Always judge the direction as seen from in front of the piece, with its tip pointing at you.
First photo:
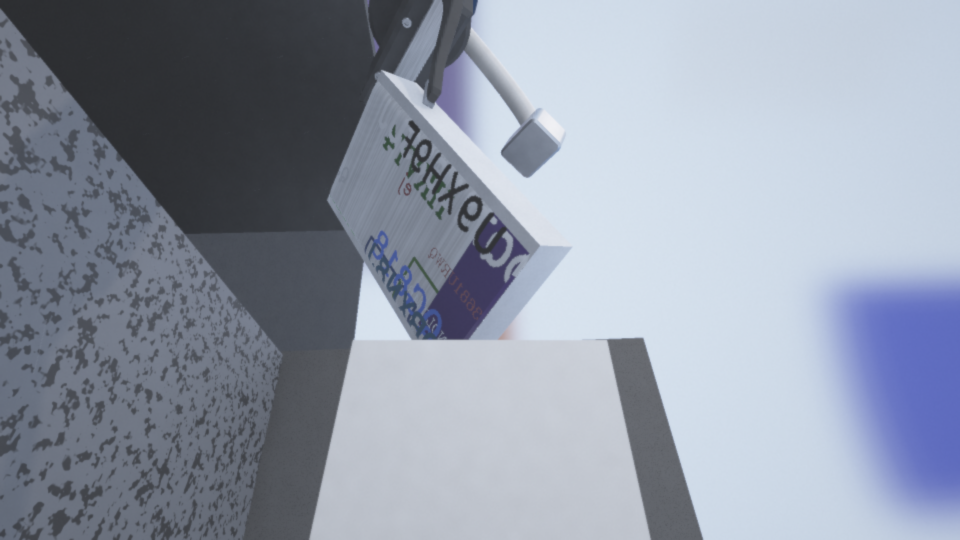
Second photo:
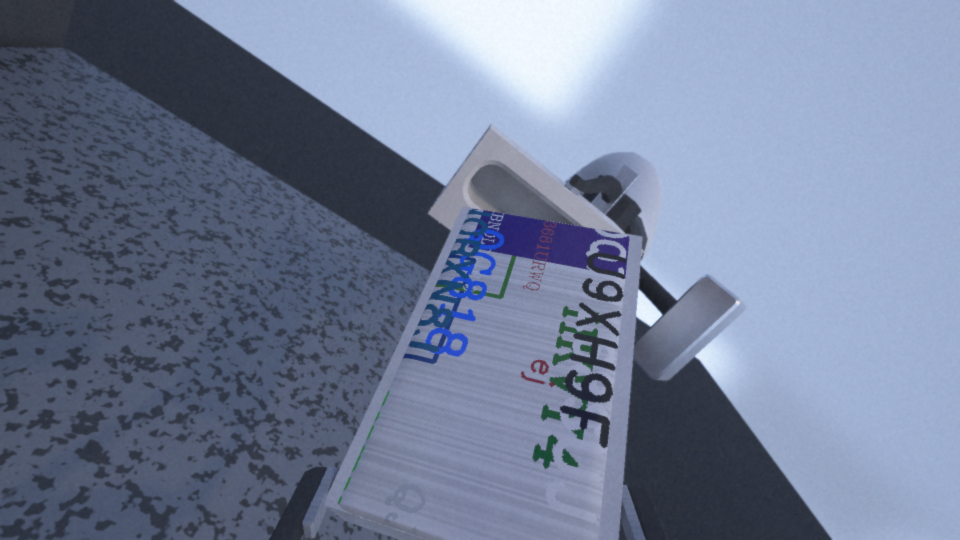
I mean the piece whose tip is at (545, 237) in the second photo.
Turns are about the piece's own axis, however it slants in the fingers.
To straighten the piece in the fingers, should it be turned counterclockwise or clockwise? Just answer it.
counterclockwise
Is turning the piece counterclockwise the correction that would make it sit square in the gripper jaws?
yes
